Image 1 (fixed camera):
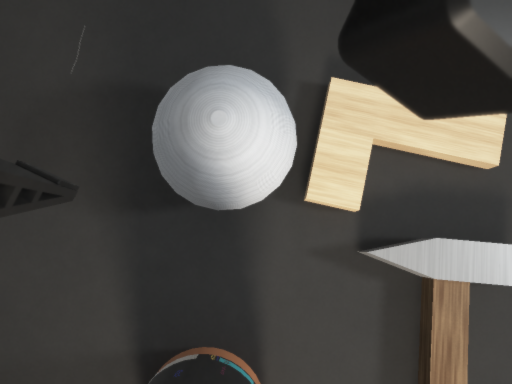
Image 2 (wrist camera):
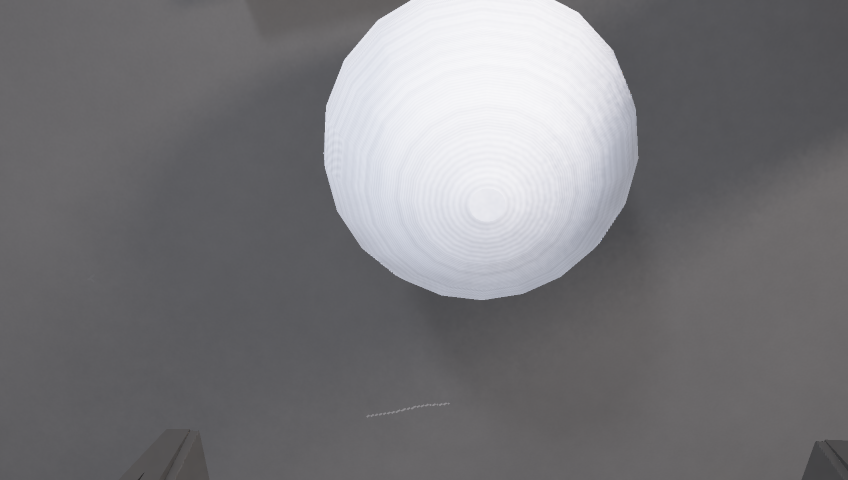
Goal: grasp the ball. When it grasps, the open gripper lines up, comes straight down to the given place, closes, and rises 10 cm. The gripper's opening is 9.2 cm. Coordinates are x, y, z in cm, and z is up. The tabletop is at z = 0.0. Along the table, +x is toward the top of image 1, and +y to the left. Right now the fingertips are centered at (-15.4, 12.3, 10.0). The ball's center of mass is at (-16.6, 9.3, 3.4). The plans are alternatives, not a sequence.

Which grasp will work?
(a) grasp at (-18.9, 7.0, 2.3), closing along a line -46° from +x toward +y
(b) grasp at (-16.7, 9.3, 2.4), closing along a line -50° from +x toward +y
(b)

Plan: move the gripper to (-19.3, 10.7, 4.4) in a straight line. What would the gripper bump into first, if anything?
The ball

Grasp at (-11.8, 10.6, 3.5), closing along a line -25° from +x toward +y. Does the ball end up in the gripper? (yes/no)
no

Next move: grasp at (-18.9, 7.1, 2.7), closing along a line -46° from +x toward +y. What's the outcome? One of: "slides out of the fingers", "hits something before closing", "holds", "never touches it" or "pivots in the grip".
slides out of the fingers

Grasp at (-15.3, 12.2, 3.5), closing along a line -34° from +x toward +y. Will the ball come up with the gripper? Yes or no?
No

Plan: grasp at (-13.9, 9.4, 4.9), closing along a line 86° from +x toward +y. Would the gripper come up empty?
Yes

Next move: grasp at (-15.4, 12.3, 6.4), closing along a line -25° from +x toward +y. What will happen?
The fingers miss it, and close on air.

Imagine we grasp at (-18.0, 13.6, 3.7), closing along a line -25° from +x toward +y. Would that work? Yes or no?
No

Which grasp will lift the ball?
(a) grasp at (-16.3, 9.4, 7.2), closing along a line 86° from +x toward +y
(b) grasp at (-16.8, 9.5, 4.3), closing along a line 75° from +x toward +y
(b)
